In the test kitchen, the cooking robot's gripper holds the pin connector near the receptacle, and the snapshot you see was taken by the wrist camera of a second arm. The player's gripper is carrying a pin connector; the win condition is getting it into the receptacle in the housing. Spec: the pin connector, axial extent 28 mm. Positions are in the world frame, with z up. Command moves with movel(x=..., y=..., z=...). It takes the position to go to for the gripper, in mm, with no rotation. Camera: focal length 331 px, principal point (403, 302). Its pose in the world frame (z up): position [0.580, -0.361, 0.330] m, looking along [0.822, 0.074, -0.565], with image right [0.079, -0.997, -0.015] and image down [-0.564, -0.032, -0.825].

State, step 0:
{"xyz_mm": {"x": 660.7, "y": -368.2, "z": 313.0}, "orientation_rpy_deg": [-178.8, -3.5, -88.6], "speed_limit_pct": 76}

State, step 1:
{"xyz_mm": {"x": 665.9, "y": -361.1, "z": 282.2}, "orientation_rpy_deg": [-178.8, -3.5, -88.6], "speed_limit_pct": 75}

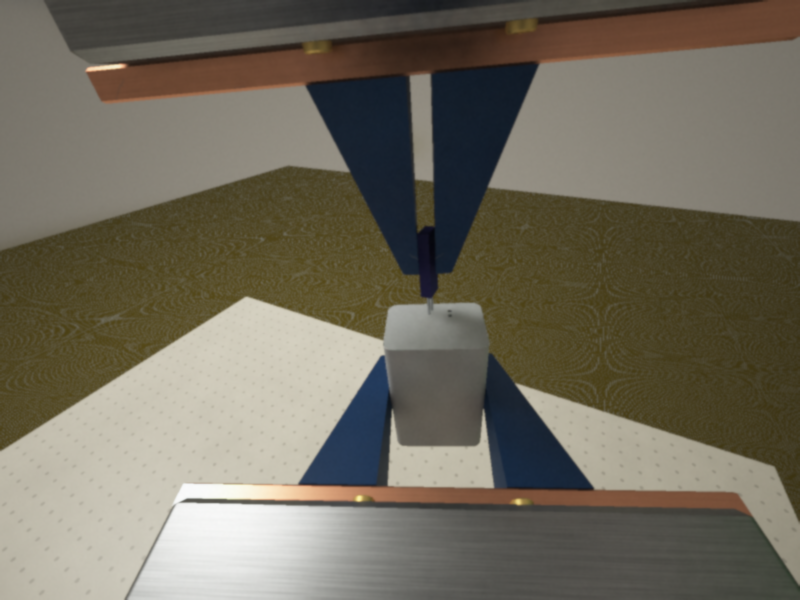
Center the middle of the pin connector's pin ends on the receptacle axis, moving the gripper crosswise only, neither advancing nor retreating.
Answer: movel(x=665.2, y=-367.2, z=282.6)

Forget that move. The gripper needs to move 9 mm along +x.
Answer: movel(x=674.9, y=-361.1, z=282.2)
